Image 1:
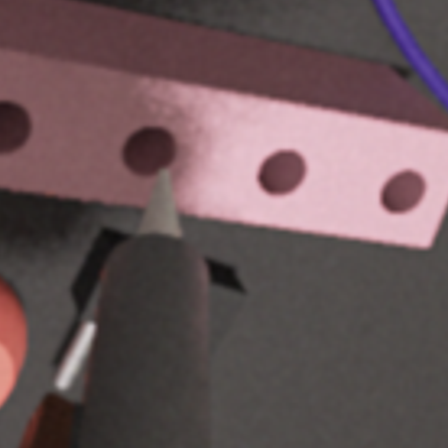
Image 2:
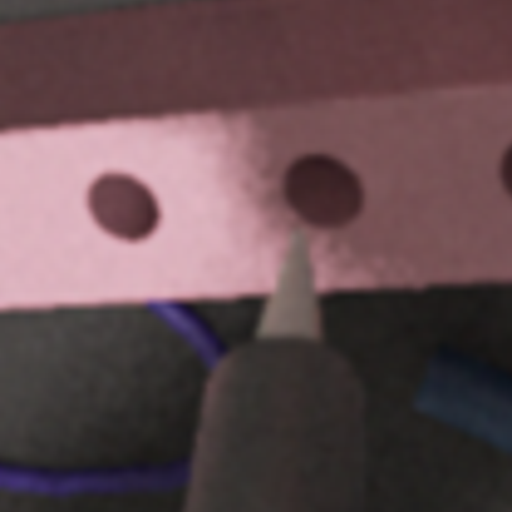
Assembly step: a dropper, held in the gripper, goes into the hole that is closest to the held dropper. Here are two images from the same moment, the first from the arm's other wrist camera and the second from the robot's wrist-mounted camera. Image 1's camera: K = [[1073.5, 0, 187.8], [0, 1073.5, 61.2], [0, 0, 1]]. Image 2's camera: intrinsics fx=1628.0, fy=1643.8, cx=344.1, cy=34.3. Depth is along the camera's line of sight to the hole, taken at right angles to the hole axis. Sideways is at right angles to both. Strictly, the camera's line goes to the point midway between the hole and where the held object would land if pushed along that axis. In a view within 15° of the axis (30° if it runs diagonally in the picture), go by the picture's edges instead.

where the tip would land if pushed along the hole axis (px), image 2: (323, 195)
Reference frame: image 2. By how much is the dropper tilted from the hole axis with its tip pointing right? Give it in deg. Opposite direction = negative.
-11
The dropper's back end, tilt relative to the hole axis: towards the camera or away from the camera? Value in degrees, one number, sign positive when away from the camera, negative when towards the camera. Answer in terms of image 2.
-13
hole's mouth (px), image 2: (323, 191)
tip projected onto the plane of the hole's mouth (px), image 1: (150, 149)
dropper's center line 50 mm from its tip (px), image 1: (151, 329)
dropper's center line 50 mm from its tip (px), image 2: (278, 483)
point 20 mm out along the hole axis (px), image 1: (177, 202)
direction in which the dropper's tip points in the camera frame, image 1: [0.01, -0.33, 0.94]
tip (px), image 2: (299, 236)
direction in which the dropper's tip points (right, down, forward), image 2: [0.01, -0.33, 0.94]
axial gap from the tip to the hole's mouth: 9.6 mm
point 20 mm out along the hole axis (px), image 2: (271, 279)
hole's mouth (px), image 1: (149, 151)
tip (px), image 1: (164, 172)
